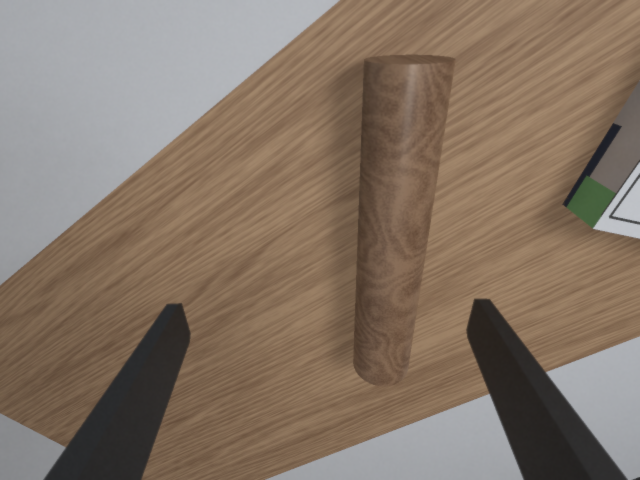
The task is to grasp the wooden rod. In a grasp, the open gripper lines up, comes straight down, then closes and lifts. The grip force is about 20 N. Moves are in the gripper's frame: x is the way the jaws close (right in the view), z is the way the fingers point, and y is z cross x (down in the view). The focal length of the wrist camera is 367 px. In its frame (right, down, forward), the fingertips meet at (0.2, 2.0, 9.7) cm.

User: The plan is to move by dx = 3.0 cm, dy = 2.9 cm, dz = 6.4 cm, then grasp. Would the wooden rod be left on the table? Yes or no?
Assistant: Yes
